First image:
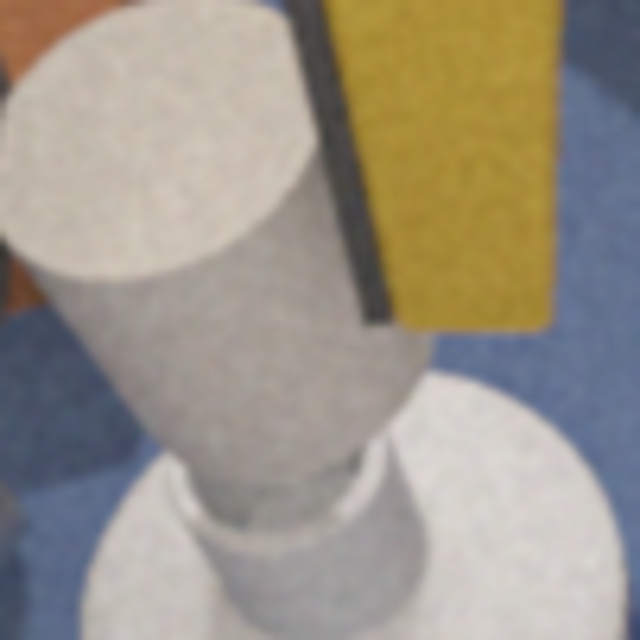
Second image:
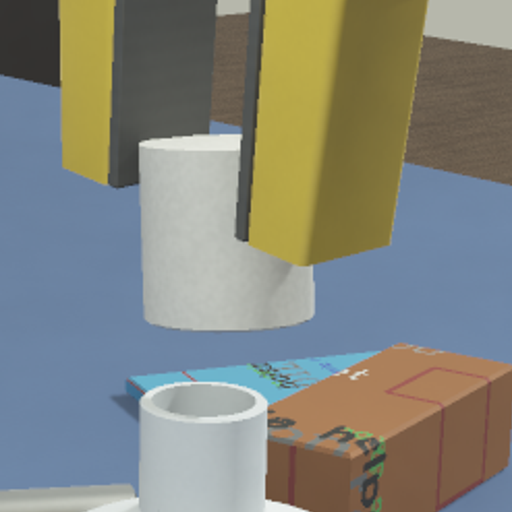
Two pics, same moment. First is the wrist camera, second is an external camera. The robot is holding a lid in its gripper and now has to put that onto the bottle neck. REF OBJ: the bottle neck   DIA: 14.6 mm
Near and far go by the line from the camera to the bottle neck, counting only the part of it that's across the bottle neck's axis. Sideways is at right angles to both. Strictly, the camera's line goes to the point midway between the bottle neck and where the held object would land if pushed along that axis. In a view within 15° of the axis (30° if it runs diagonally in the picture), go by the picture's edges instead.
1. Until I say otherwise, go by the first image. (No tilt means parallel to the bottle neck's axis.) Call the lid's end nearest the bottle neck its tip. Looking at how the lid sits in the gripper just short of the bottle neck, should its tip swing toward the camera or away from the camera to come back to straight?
Its tip should swing 4° away from the camera.

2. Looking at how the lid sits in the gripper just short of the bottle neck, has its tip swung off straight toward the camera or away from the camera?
Its tip has swung 4° toward the camera.

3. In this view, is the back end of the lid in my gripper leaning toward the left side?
Yes

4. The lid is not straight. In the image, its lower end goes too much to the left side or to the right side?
right

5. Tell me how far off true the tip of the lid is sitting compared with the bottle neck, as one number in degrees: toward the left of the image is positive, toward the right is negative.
-4°

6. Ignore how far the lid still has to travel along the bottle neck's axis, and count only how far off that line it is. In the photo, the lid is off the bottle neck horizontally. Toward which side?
The right side

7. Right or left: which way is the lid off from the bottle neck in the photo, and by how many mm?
Right, 3.3 mm
